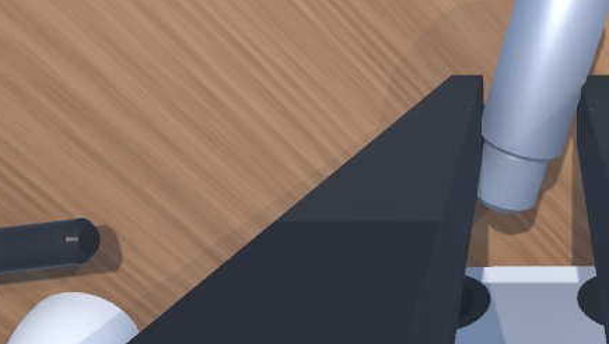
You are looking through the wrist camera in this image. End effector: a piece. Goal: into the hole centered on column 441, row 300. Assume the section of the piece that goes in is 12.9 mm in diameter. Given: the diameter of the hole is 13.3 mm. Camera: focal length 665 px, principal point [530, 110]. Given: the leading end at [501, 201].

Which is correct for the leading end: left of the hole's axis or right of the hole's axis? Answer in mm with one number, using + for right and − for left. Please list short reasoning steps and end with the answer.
Leading end at [501, 201], hole at [441, 300]
Gap along the axis ≈ 16.7 mm
Pushed straight in, it lands at [502, 273]
Its miss has a component of 61.3 px right
Scale that way ≈ 5.03 px/mm
Offset = 61.3 / 5.03 = 12.2 mm
Final answer: 12.2
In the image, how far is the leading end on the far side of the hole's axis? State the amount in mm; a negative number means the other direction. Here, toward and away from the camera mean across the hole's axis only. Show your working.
Leading end at [501, 201], hole at [441, 300]
Gap along the axis ≈ 16.7 mm
Pushed straight in, it lands at [502, 273]
Its miss has a component of 23.9 px away from the camera
Scale that way ≈ 2.92 px/mm
Offset = 23.9 / 2.92 = 8.2 mm
Final answer: 8.2
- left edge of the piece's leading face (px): [479, 196]
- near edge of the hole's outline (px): [441, 322]
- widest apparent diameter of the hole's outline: 69 px
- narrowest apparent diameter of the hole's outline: 41 px
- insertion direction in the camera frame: [0.00, 0.94, 0.34]
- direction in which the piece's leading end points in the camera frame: [-0.28, 0.90, 0.32]
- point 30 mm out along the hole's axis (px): [434, 158]
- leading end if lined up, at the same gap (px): [437, 224]
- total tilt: 16°
